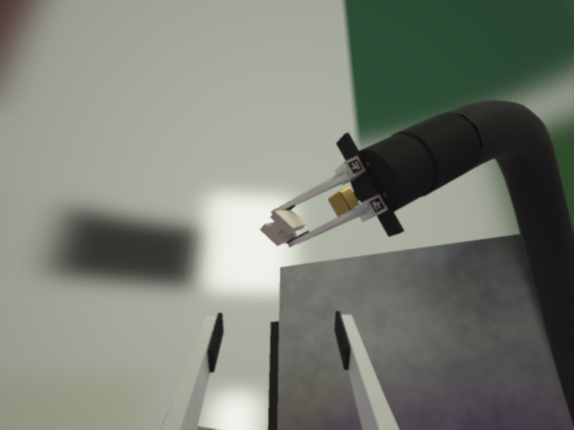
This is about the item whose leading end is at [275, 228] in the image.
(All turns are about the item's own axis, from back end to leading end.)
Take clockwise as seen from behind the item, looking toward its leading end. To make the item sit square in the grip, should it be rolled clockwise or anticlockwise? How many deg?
20° anticlockwise

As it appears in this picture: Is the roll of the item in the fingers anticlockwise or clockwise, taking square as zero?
anticlockwise

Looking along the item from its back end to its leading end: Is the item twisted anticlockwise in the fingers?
no

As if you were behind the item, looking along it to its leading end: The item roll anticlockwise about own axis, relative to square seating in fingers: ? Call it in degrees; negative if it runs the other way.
-20
